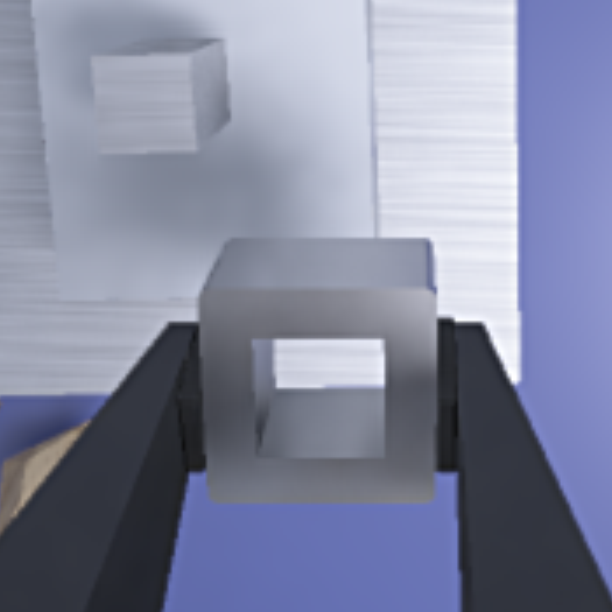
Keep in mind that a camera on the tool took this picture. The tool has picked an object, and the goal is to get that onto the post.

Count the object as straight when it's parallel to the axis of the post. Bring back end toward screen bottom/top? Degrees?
Toward screen top, 3.5°
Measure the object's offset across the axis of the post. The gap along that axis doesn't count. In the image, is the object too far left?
No
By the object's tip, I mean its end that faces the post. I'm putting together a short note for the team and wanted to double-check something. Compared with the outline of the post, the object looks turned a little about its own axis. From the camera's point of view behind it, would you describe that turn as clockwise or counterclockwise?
Clockwise
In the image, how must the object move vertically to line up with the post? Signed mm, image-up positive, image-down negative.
+29.2 mm
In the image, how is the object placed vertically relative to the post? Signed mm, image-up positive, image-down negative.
-29.2 mm
